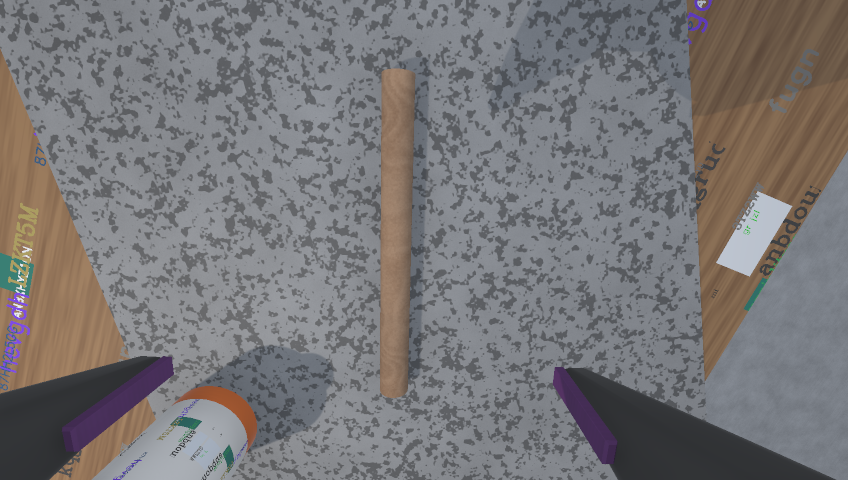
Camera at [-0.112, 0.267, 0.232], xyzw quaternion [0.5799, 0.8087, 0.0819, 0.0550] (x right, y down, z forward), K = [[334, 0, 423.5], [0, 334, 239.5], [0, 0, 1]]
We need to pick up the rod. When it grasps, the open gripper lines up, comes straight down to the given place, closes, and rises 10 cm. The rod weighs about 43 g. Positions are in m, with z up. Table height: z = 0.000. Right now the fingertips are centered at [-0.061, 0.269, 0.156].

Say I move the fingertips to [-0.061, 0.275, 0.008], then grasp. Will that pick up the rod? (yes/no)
yes
